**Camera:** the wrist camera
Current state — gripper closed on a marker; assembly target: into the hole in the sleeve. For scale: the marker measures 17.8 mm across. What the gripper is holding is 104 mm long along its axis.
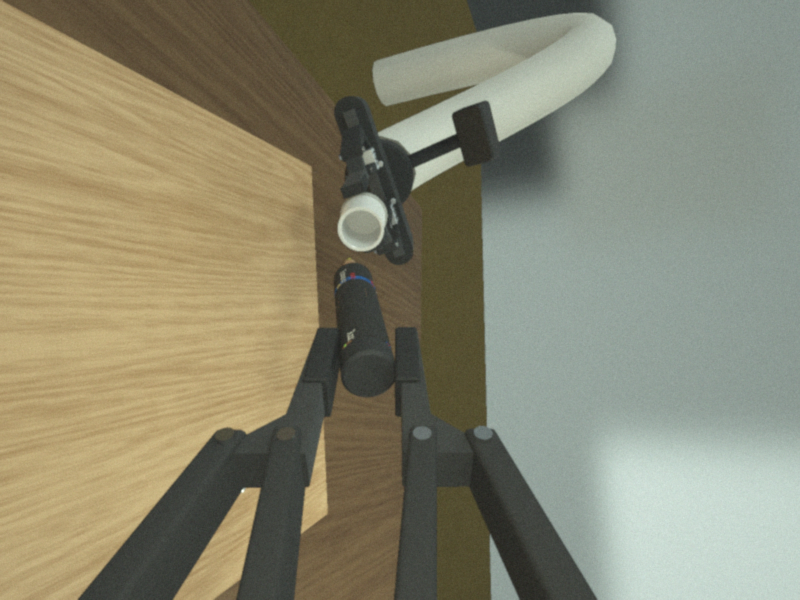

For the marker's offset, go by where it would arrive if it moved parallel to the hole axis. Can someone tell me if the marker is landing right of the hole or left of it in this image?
It's landing left of it.

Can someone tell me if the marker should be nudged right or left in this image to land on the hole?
It should be nudged right.

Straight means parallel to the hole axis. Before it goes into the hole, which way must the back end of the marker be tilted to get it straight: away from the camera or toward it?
The back end must be tilted 4° away from the camera.

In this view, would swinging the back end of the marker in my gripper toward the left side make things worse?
No

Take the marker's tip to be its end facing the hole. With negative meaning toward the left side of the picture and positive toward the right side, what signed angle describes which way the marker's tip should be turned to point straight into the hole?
+8°
